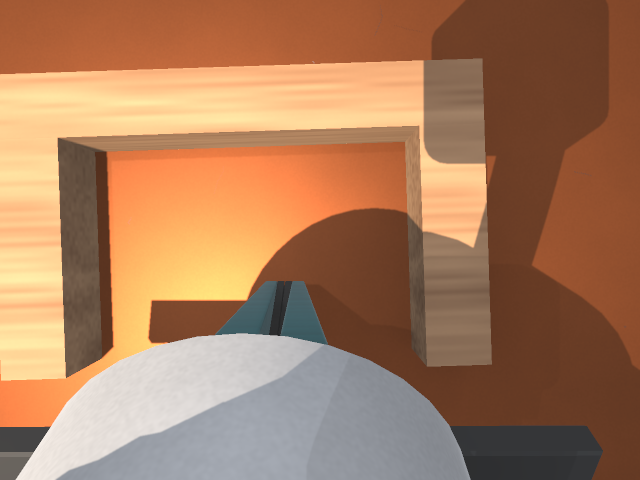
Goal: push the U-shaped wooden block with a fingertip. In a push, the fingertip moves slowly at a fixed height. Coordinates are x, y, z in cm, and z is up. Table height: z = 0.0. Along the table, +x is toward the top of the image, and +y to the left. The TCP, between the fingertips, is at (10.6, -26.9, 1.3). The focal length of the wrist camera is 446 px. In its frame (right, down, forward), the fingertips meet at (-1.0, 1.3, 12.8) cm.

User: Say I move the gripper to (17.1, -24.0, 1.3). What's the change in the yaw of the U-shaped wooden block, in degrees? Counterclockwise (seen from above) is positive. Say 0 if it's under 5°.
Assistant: 0

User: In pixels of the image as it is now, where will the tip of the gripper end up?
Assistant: (184, 58)

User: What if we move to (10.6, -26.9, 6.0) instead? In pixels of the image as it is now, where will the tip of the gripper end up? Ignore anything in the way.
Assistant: (265, 314)

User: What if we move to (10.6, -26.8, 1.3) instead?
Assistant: (283, 286)

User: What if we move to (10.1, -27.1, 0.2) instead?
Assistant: (295, 299)

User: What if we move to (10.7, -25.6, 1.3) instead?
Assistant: (238, 283)

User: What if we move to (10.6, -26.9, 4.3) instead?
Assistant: (274, 302)

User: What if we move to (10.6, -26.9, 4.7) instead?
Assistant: (272, 304)
